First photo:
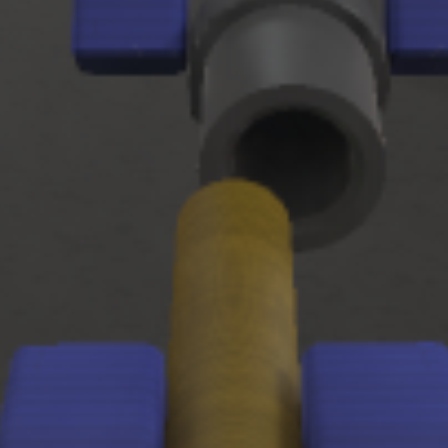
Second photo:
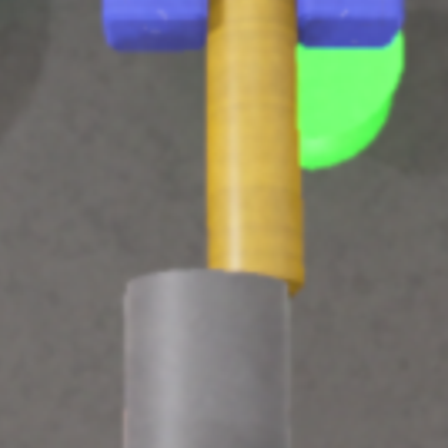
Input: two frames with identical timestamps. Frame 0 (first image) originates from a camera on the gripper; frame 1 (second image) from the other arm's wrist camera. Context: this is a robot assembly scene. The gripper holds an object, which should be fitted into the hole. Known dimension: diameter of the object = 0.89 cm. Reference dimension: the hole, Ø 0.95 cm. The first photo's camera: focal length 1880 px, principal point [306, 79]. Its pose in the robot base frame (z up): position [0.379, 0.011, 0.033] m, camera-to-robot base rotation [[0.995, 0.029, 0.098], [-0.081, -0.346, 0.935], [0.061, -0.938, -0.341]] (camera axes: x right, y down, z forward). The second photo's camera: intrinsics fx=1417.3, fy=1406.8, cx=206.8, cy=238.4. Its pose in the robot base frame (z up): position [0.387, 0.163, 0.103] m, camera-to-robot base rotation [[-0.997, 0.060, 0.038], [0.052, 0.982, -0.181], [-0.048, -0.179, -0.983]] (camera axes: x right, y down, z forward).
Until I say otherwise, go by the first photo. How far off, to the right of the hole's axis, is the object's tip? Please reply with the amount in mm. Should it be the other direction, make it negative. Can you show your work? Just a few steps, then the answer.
Leading end at [233, 225], hole at [292, 170]
Gap along the axis ≈ 0.2 mm
Pushed straight in, it lands at [233, 224]
Its miss has a component of 59.9 px left
Scale that way ≈ 12.85 px/mm
Offset = 59.9 / 12.85 = 4.7 mm
Answer: -4.7
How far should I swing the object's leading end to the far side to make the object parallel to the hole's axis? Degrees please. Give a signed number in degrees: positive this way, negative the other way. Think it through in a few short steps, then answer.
If it were straight, the object would be seen about 28° from end-on
It's seen about 28° from end-on
Its tail end leans 28 - 28 = 0°
Answer: 0
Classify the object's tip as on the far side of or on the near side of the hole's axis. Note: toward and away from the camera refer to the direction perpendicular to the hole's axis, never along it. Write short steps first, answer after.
The first photo: leading end at [233, 225], hole at [292, 170]
The second photo: leading end at [256, 295], hole at [207, 287]
Let g be the gap along the axis, d the offset away from the first photo's camera, and s the offset to the right in the first photo
s ≈ -4.7 mm
In the first photo it looks 4.1 mm out along the axis: 0.45 g + 0.89 d + 0.03 s = 4.1
In the second photo it looks -0.8 mm out along the axis: 0.98 g - 0.21 d = -0.8
Solving: g = 0.2 mm, d = 4.7 mm
Answer: far side
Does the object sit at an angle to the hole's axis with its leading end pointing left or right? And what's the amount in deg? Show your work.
Leading end at [233, 225]
20 mm back along its center line: [233, 363]
If it were straight, that would be at [231, 364]
The difference has a component of 2.2 px right
At about 14.61 px/mm, that's 2.2 / 14.61 = 0.2 mm
Its tail end leans asin(0.2 / 20) = 1° that way, so its leading end points left
Answer: 1 deg left
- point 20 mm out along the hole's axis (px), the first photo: [298, 302]
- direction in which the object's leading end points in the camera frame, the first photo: [-0.04, -0.40, 0.92]
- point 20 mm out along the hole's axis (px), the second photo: [207, 78]
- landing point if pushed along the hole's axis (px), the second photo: [256, 297]
